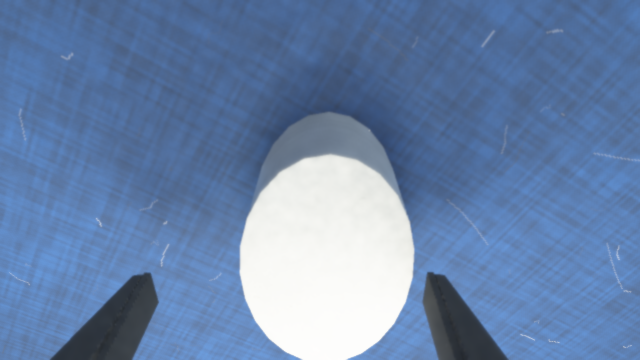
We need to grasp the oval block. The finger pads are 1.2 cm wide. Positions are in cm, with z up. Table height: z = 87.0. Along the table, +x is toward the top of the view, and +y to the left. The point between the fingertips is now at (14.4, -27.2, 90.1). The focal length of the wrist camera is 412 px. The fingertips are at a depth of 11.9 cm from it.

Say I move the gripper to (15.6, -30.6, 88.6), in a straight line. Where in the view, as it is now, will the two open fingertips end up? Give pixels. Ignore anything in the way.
(276, 224) and (532, 224)

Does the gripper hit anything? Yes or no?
Yes

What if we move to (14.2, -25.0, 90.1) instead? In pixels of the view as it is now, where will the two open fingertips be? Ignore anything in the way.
(83, 291) and (349, 291)
